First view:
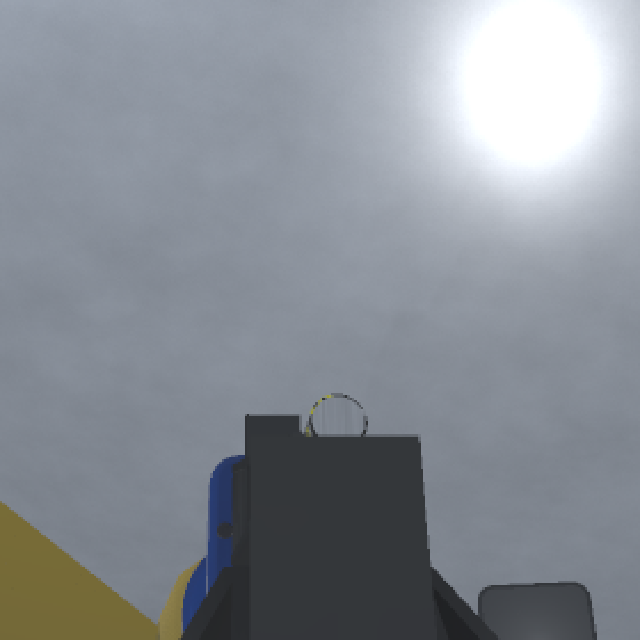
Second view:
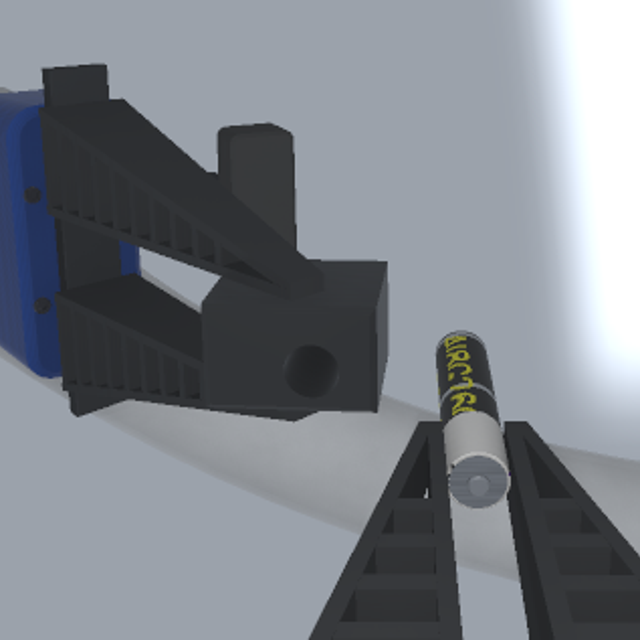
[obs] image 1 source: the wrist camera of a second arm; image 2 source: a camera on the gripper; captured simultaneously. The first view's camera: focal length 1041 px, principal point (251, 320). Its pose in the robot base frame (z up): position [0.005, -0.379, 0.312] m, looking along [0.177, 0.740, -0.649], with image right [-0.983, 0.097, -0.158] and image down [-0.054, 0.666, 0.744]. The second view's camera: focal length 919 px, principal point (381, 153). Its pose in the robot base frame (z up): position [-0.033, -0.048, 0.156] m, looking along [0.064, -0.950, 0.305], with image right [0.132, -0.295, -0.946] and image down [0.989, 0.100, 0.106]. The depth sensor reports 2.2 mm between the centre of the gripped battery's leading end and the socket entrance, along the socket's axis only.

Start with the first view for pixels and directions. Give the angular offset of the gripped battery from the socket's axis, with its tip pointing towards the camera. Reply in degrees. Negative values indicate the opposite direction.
+3
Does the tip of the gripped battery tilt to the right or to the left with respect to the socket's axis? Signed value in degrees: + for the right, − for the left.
+4
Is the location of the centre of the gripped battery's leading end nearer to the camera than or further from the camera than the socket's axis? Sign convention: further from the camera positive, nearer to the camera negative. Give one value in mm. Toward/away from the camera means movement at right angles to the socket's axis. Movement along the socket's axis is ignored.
+32.2
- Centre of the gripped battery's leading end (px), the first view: (338, 420)
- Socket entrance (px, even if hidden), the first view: (310, 594)
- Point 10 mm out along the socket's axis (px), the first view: (307, 610)
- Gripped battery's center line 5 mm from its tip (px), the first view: (335, 430)
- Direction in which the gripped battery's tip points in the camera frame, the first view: [0.06, -0.44, -0.90]
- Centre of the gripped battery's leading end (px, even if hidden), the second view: (460, 353)
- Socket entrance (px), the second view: (311, 371)
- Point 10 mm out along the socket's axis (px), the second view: (303, 393)
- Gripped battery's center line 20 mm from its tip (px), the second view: (467, 404)
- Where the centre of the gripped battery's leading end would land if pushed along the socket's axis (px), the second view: (460, 348)
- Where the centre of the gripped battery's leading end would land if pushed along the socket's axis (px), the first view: (339, 415)
